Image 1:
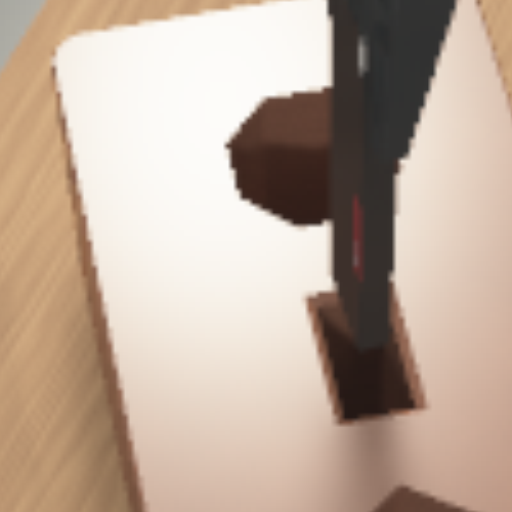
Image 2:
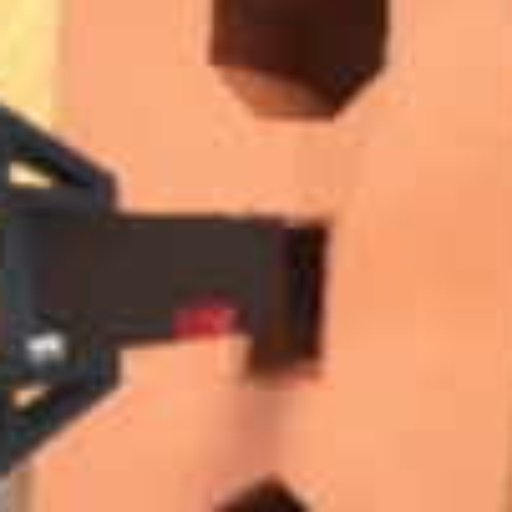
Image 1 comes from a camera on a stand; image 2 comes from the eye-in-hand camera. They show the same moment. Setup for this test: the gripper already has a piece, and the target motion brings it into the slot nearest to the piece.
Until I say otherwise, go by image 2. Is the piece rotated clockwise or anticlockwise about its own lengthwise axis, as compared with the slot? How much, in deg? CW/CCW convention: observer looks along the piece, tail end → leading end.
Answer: 4 degrees anticlockwise
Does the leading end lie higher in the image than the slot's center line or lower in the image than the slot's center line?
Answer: higher
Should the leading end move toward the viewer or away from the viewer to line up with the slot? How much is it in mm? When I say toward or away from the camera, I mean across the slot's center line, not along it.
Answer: 0.6 mm away
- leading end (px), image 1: (359, 308)
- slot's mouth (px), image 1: (365, 351)
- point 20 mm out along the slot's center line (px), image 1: (366, 288)
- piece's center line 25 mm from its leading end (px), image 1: (361, 224)
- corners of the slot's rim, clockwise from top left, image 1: (315, 301), (385, 289), (416, 403), (344, 416)
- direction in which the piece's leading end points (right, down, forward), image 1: [0.00, 0.49, 0.87]
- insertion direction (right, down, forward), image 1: [0.00, 0.49, 0.87]
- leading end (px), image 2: (268, 272)
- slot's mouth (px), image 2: (283, 301)
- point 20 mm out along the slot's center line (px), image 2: (235, 306)
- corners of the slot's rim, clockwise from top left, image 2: (250, 222), (325, 227), (315, 381), (241, 374)
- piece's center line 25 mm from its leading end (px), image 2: (205, 275)
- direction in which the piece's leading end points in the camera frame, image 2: [0.46, -0.05, 0.89]
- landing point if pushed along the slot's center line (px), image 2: (284, 271)
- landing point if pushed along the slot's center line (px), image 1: (358, 329)
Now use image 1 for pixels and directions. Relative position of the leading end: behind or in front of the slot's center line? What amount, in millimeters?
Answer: 4.7 mm behind
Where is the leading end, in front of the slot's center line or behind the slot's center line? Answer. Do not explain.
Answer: behind
